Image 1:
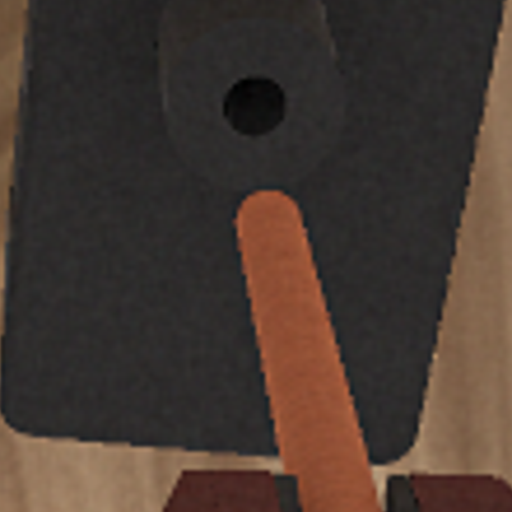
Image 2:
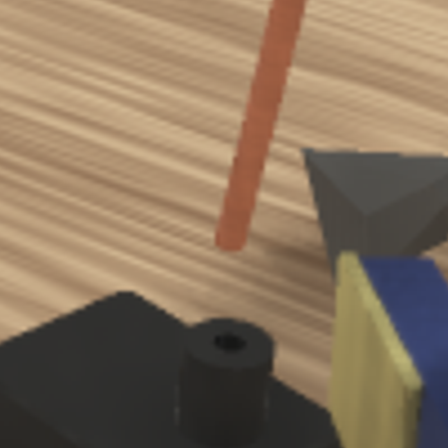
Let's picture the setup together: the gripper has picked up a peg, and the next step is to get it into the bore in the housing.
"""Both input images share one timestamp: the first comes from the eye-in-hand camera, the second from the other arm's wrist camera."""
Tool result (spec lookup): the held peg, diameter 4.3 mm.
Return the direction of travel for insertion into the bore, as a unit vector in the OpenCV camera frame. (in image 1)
[0.00, -0.54, 0.84]
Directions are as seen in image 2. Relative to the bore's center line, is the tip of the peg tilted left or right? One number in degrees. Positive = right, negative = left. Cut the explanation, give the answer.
-6
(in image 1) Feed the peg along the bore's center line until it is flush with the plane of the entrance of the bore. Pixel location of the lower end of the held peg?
(252, 135)
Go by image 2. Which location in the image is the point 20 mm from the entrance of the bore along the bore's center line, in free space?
(245, 220)
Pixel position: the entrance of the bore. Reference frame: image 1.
(255, 106)
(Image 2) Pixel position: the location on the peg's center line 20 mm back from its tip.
(260, 119)
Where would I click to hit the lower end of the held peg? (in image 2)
(229, 243)
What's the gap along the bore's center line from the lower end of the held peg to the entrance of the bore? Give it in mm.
15.5 mm
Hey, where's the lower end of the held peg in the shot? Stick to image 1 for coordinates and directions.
(268, 221)
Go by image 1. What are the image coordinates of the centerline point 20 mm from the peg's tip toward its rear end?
(291, 319)
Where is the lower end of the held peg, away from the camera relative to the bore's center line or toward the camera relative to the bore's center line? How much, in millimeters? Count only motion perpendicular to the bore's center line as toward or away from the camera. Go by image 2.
1.3 mm away
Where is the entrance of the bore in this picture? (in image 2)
(229, 342)
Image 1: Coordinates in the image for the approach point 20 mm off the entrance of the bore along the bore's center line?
(275, 218)
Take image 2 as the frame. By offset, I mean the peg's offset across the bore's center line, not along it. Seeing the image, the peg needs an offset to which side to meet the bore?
The right
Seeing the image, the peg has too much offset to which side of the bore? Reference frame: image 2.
The left
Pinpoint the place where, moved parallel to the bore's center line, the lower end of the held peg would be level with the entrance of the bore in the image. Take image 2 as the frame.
(217, 336)
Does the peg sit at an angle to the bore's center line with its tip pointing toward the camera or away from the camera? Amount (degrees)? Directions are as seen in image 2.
3° away
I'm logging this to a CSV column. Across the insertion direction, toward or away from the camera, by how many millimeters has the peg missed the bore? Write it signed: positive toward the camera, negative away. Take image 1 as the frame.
-2.1
